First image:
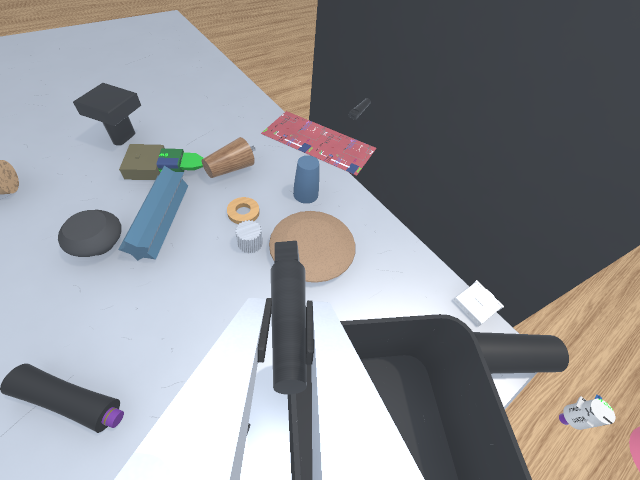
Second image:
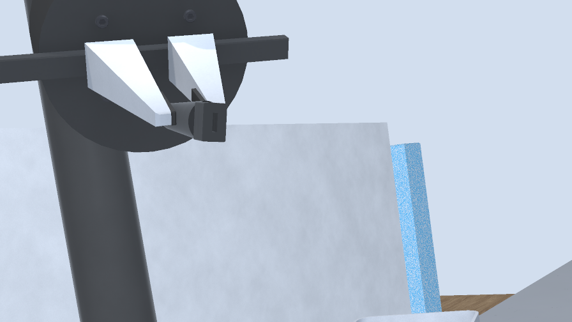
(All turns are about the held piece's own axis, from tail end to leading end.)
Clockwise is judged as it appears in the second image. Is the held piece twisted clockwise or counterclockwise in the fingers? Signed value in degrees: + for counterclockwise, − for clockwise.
-9

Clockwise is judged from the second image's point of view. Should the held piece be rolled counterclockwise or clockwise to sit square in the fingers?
Counterclockwise

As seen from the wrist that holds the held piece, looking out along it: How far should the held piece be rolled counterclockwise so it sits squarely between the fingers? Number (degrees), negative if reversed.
-9

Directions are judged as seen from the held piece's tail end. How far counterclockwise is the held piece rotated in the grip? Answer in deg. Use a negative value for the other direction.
9
